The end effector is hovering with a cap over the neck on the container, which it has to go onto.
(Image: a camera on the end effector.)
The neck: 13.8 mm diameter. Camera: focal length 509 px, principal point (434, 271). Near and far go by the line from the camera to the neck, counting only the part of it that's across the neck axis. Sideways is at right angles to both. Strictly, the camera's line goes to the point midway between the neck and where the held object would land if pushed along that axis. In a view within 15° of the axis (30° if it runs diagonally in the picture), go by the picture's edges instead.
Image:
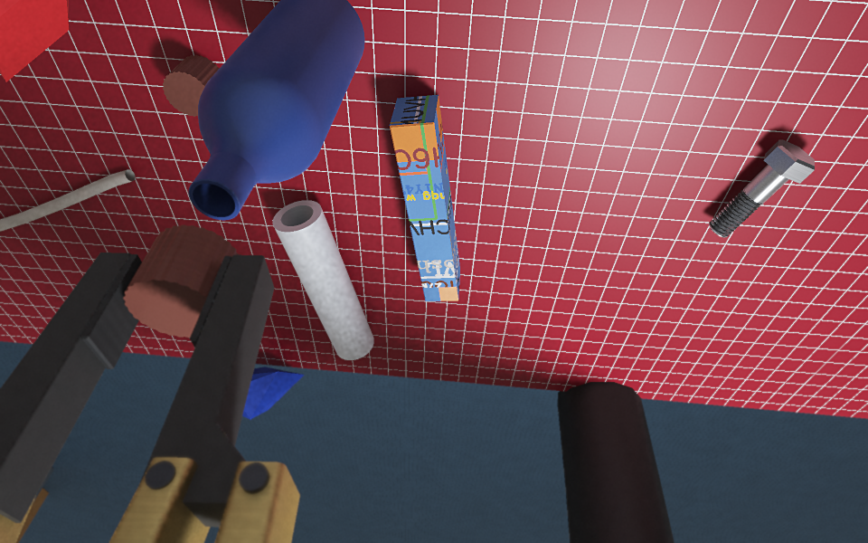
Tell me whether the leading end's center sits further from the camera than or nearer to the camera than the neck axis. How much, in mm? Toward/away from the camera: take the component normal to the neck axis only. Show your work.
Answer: Leading end at (198, 255), neck at (214, 200)
Gap along the axis ≈ 15.7 mm
Pushed straight on, it lands at (221, 217)
Its miss has a component of 10.8 px further from the camera
Scale that way ≈ 2.55 px/mm
Offset = 10.8 / 2.55 = 4.2 mm
So: further, 4.2 mm
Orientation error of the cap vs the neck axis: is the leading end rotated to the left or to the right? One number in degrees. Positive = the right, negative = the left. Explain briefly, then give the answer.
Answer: Leading end at (198, 255)
10 mm back along its center line: (185, 284)
If it were straight, that would be at (182, 284)
The difference has a component of 2.9 px to the right
At about 4.47 px/mm, that's 2.9 / 4.47 = 0.6 mm
Its back end leans asin(0.6 / 10) = 3° that way, so its leading end points to the left
So: -3
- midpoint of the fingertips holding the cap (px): (189, 271)
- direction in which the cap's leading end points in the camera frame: [0.01, -0.72, 0.69]
